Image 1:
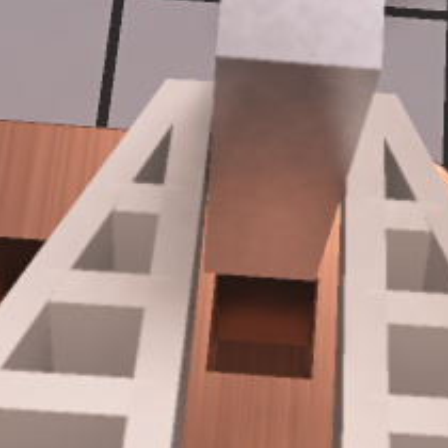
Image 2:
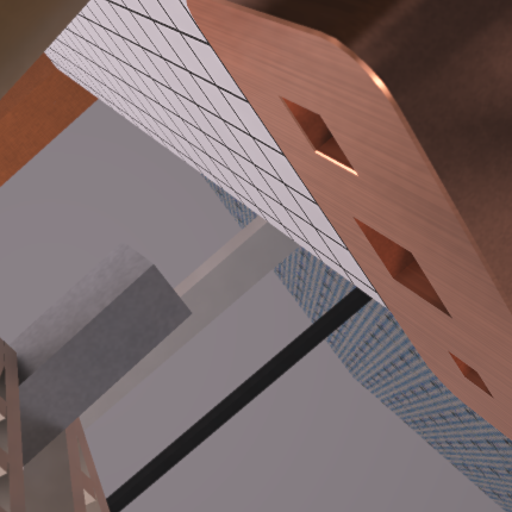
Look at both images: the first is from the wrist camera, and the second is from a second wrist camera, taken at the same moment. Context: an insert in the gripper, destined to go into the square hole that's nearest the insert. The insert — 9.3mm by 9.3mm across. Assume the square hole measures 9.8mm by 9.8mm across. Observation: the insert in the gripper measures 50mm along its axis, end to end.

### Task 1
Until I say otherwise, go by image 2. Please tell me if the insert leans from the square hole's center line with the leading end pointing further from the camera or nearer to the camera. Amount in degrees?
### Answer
5° further
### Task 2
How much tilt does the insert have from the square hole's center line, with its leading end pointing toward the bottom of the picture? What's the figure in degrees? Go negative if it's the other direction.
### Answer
-1
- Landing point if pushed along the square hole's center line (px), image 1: (257, 319)
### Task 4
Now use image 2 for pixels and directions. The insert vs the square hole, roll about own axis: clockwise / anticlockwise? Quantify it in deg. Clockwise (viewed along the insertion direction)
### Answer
1° anticlockwise
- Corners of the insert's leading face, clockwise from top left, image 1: (212, 165), (321, 173), (315, 280), (203, 272)
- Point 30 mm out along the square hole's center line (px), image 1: (270, 212)
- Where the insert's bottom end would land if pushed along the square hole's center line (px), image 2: (317, 137)
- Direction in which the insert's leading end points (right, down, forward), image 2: [0.74, -0.67, 0.00]
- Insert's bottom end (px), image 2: (157, 276)
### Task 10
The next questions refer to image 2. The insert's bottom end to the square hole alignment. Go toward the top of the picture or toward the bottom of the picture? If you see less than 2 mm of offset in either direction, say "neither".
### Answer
neither
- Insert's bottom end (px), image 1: (263, 222)
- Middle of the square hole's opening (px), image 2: (317, 134)
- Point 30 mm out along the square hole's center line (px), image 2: (135, 292)
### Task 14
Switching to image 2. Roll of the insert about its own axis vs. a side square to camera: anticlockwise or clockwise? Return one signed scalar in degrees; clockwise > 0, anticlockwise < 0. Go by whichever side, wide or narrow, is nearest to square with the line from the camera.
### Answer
32
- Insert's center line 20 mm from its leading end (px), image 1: (275, 148)
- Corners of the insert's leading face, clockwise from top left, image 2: (122, 241), (153, 263), (192, 313), (160, 288)
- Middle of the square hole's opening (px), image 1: (263, 324)
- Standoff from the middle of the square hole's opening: 26.6 mm
